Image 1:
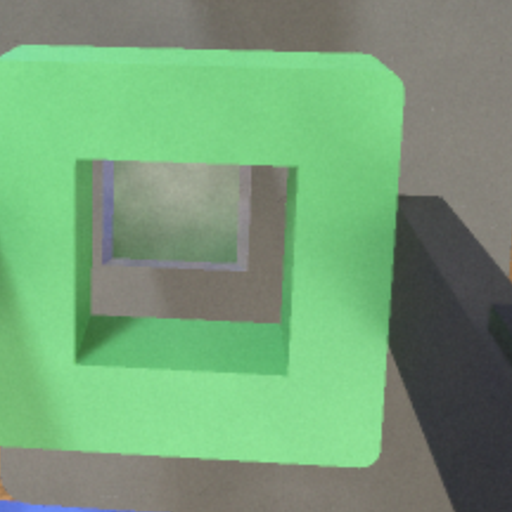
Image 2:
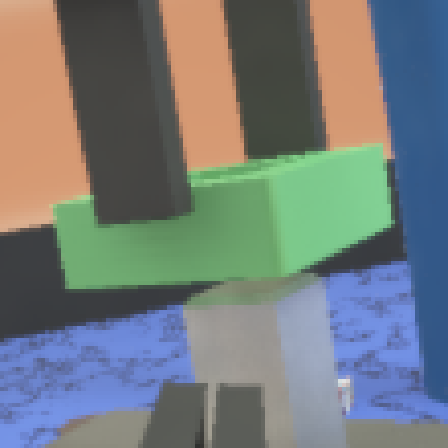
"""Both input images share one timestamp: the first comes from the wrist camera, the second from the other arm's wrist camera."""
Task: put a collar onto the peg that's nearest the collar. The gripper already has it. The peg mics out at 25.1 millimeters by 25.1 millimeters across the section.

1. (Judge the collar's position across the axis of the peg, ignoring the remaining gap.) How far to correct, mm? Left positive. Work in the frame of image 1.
3 mm
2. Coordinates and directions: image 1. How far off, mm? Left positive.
-3 mm
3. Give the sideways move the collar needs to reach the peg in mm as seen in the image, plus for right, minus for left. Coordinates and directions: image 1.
-3 mm
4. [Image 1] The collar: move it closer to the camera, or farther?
Closer
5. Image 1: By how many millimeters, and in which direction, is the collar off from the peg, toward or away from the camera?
2 mm away from the camera
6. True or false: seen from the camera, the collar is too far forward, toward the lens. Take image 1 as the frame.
False
